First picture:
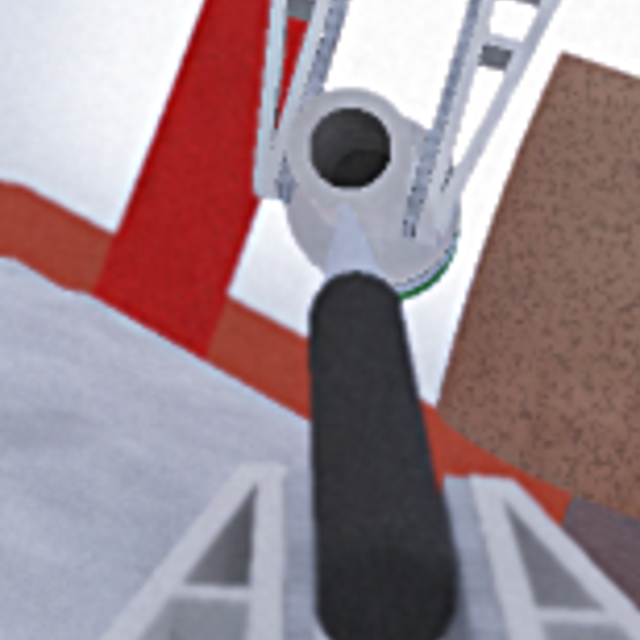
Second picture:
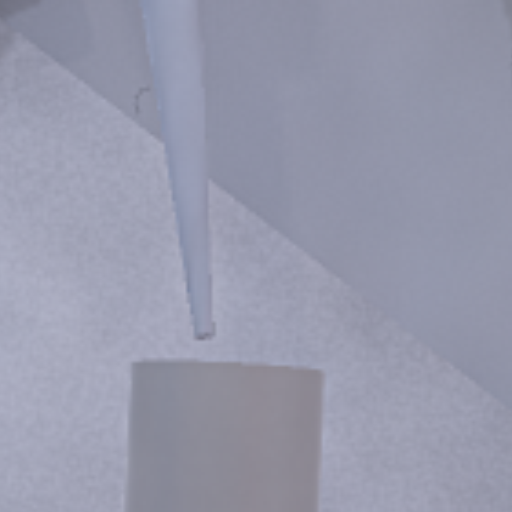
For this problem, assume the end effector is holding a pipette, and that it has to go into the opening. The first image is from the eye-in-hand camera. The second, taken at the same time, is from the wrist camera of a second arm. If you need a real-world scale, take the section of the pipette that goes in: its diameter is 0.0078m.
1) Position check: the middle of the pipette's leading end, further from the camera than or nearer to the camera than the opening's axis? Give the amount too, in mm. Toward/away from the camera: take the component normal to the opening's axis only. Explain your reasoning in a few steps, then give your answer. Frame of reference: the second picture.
Leading end at (204, 336), opening at (227, 368)
Gap along the axis ≈ 2.9 mm
Pushed straight in, it lands at (202, 371)
Its miss has a component of 5.0 px further from the camera
Scale that way ≈ 0.68 px/mm
Offset = 5.0 / 0.68 = 7.4 mm
So: further, 7.4 mm
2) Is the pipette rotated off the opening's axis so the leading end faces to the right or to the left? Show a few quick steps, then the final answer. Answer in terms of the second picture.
Leading end at (204, 336)
20 mm back along its center line: (181, 113)
If it were straight, that would be at (215, 96)
The difference has a component of 33.0 px to the left
At about 11.91 px/mm, that's 33.0 / 11.91 = 2.8 mm
Its rear end leans asin(2.8 / 20) = 8° that way, so its leading end points to the right
So: right
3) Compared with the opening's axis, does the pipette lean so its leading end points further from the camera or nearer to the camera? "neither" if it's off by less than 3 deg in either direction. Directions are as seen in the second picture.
nearer
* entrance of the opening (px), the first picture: (350, 148)
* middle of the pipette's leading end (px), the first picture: (345, 209)
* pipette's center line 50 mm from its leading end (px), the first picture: (355, 308)
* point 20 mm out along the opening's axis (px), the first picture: (342, 131)
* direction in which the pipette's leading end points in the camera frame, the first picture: [0.07, -0.14, 0.99]
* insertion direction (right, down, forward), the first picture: [0.13, 0.12, 0.98]
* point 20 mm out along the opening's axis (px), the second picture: (238, 116)
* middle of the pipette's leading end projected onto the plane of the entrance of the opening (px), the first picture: (346, 211)
